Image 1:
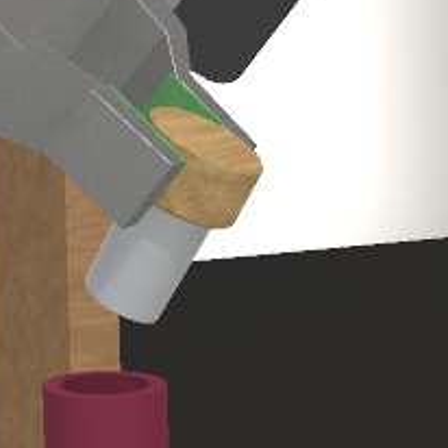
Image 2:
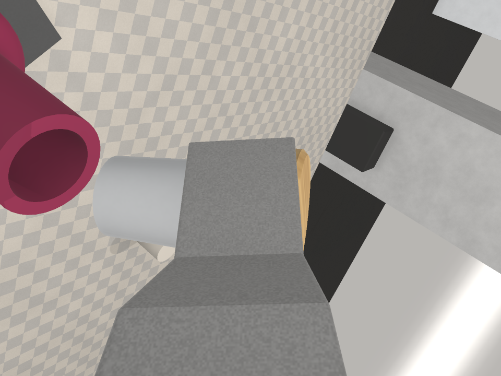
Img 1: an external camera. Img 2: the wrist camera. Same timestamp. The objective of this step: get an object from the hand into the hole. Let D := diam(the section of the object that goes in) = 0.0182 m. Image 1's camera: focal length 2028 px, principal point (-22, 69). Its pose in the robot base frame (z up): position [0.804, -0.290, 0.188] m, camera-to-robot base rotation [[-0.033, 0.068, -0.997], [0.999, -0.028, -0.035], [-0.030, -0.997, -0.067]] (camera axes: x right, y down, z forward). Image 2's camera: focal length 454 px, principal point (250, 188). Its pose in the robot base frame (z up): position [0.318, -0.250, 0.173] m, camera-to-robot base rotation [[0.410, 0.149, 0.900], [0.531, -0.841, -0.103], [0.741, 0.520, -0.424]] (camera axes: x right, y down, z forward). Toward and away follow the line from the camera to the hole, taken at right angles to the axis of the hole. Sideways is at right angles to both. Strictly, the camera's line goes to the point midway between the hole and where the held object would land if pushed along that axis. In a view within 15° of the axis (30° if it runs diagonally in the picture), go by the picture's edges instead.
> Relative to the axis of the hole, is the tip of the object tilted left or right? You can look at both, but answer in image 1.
left
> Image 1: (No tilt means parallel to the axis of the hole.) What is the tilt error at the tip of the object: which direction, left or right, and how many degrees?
Left, 28°
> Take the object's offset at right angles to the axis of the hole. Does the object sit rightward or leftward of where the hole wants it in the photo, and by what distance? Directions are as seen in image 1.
Rightward, 3.9 mm
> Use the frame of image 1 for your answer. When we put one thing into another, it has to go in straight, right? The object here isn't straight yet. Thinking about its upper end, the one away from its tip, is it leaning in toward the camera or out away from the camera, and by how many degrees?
In toward the camera, 13 degrees.
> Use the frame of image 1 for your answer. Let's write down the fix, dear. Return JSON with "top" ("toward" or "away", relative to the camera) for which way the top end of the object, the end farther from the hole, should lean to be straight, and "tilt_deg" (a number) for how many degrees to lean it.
{"top": "away", "tilt_deg": 13}
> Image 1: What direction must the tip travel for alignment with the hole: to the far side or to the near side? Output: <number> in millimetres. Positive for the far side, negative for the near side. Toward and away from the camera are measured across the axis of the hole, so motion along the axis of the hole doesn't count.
+2.0
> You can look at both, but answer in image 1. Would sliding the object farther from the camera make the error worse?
No
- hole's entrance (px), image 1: (104, 384)
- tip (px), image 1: (121, 299)
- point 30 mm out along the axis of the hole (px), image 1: (100, 240)
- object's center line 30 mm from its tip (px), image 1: (187, 175)
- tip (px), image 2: (115, 195)
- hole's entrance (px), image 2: (50, 166)
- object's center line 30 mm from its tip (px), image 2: (255, 211)
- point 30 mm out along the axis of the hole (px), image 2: (136, 243)
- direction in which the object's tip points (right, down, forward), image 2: [-0.97, -0.10, 0.22]
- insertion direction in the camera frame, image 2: [-0.74, -0.52, 0.42]
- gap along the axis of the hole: 18.0 mm
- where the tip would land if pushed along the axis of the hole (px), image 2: (66, 153)
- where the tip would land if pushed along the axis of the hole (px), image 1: (123, 386)
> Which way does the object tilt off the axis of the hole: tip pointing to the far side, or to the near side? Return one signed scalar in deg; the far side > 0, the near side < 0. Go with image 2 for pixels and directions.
-2
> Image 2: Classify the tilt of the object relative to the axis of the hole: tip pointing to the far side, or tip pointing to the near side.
near side
